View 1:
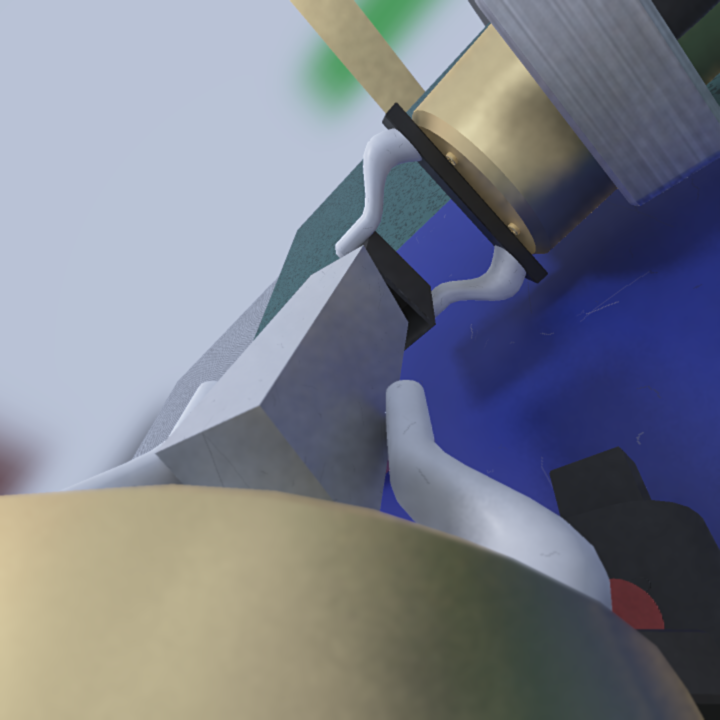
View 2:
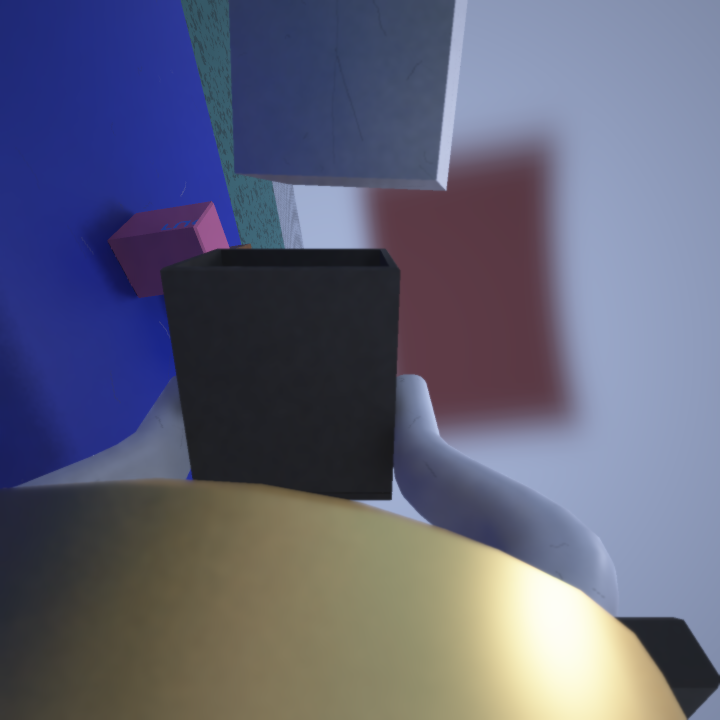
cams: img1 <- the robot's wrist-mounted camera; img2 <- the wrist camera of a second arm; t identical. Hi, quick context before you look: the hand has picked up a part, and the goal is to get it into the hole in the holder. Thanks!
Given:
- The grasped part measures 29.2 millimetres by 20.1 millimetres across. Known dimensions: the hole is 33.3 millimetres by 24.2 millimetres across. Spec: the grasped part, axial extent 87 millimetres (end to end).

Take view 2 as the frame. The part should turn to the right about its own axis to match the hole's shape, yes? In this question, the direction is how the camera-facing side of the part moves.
Yes
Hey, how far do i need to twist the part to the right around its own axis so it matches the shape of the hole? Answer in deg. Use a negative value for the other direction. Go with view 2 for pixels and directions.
15.3
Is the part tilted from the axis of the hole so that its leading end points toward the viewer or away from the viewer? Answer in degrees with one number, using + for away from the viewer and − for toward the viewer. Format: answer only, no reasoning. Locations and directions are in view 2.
-1.5
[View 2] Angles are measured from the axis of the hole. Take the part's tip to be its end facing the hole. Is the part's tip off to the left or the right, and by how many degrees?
The left, 3.1°
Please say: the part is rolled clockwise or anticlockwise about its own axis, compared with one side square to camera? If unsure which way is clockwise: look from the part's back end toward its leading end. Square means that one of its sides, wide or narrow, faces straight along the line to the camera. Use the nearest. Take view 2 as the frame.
Clockwise
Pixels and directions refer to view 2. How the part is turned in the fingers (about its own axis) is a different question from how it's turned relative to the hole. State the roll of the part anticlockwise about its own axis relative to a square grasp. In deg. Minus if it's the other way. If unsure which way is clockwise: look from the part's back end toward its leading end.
30.4
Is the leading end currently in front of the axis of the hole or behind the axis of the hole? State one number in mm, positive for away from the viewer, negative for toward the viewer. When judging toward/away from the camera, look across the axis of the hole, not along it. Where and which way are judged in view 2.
-6.3
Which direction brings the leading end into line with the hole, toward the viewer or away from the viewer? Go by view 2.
Away
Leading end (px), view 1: [360, 299]
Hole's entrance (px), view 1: [373, 316]
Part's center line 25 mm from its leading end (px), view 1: [345, 330]
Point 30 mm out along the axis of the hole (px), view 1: [366, 355]
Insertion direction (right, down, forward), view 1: [0.11, -0.47, 0.87]
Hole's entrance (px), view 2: [292, 256]
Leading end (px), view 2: [349, 182]
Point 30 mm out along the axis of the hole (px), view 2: [283, 62]
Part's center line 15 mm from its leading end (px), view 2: [354, 74]
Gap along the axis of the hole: 12.2 mm
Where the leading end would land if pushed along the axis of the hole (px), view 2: [349, 260]
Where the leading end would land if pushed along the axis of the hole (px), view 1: [363, 286]
